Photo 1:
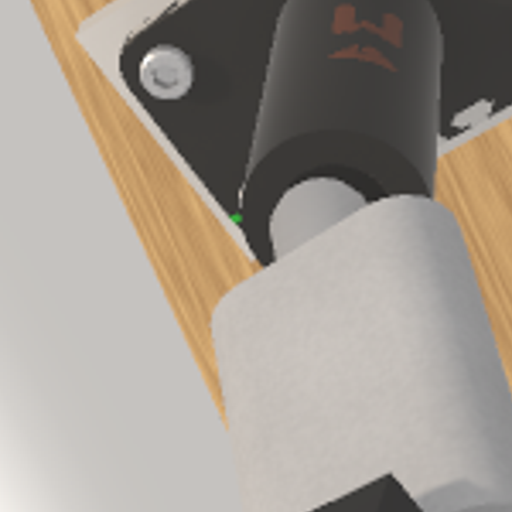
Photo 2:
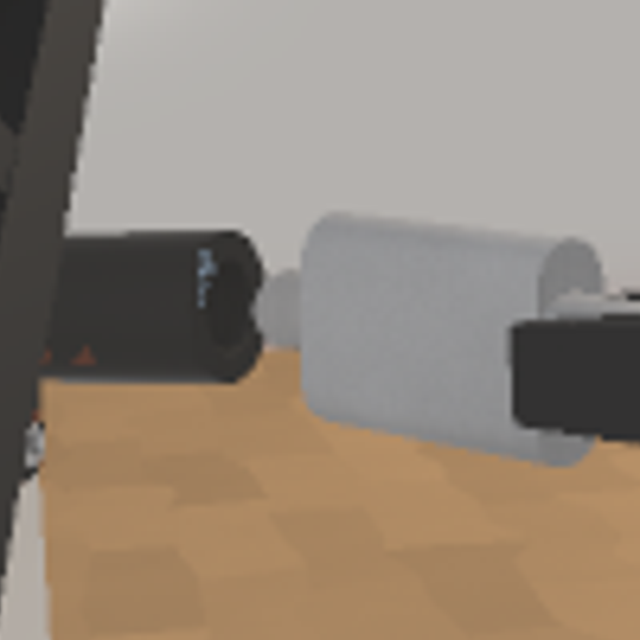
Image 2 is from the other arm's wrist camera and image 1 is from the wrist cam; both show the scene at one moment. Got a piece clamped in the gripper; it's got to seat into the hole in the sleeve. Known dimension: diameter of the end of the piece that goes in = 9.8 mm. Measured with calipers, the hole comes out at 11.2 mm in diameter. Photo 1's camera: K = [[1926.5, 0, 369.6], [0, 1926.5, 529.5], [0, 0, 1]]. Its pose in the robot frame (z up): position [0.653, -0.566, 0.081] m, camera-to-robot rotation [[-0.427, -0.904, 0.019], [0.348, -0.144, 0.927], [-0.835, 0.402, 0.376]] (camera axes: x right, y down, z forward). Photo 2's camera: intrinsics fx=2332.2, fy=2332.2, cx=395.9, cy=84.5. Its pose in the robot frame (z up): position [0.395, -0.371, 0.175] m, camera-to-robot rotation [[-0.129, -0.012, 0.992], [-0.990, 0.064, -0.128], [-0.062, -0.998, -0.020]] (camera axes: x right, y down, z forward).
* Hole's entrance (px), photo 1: (336, 217)
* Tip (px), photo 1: (317, 210)
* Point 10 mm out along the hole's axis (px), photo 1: (330, 269)
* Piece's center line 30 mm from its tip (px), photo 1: (371, 437)
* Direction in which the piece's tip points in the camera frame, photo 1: [-0.17, -0.76, 0.63]
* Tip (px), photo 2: (277, 306)
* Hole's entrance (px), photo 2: (230, 306)
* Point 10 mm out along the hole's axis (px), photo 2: (300, 306)
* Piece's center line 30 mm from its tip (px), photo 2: (455, 335)
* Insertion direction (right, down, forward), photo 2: [-0.89, 0.05, 0.45]
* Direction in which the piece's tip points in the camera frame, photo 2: [-0.73, -0.04, 0.68]
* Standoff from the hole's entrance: 5 mm
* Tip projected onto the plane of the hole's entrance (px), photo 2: (245, 307)
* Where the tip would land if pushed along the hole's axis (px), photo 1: (320, 187)
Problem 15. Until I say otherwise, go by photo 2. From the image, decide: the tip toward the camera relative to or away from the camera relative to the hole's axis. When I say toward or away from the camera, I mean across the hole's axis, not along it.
Away
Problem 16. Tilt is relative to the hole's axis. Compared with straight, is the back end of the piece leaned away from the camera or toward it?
Toward the camera
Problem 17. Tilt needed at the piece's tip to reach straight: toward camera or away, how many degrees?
Toward, 16.0°
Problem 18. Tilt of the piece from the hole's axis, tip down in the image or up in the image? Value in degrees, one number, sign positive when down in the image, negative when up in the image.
-6.5
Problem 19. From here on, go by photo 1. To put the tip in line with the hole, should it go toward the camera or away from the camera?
Away
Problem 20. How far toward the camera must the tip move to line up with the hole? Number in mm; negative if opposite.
-3
